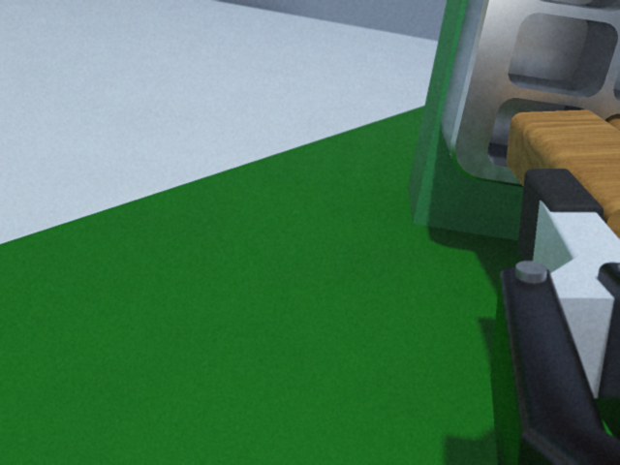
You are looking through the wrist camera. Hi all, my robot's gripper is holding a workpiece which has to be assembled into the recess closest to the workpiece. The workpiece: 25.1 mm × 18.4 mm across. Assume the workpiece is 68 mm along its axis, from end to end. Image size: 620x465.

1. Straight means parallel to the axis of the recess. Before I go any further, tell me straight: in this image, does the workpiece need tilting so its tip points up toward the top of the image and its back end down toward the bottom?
No

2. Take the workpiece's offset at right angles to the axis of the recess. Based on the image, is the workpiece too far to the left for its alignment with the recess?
No

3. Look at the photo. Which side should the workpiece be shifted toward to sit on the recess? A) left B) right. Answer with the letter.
A

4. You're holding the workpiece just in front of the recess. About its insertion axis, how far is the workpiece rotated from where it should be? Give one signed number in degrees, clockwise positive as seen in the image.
-10°

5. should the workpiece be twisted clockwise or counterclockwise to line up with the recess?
clockwise

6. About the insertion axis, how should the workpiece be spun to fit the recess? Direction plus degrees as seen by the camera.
CW 10°

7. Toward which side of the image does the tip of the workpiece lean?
Left

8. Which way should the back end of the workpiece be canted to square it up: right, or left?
It should be canted left.

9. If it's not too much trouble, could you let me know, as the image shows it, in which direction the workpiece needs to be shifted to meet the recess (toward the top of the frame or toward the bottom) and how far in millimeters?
Toward the bottom of the frame, 0.8 mm

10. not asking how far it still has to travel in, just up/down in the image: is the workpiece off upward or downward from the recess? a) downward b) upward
b

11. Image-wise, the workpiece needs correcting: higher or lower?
Lower
